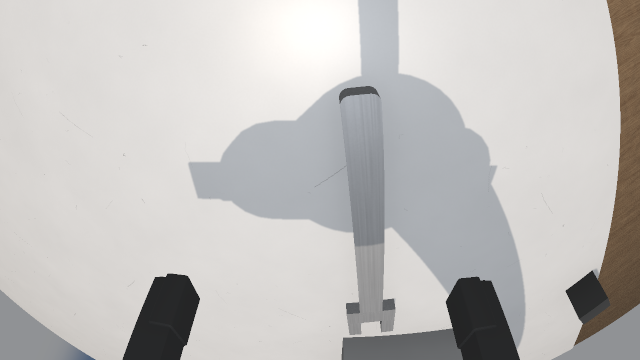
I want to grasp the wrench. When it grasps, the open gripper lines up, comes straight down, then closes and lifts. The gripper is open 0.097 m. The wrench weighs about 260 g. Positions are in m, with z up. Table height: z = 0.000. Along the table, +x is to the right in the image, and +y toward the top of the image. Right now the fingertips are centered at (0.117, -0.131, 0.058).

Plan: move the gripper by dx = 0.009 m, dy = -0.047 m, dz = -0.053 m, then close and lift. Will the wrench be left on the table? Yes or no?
No

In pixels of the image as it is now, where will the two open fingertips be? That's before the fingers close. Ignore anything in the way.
(257, 261) and (418, 262)

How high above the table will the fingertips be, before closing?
0.005 m

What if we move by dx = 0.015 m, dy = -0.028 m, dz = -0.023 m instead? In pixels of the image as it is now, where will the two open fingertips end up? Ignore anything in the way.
(253, 284) and (449, 282)

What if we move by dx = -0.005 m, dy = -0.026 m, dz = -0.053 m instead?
(228, 236) and (402, 238)

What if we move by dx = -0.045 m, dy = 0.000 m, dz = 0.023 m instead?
(84, 316) and (332, 354)

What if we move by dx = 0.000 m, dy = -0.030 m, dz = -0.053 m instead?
(237, 240) and (409, 242)

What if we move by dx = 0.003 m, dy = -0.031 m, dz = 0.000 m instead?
(222, 326) and (435, 327)
